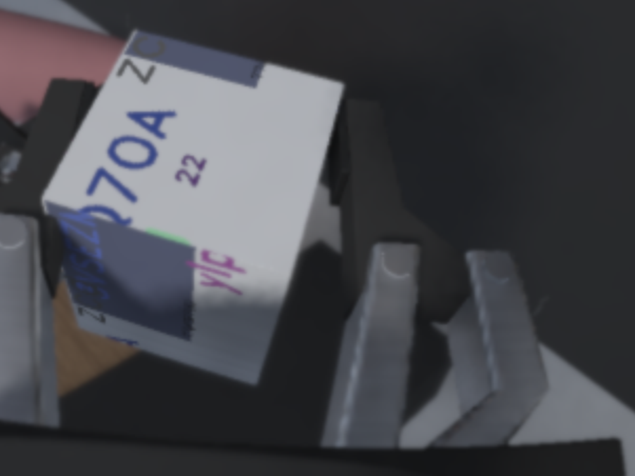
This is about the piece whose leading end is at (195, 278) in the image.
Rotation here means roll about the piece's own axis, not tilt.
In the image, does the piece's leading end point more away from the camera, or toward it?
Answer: Away

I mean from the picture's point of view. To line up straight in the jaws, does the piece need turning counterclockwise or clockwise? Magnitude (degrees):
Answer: Counterclockwise, 14°
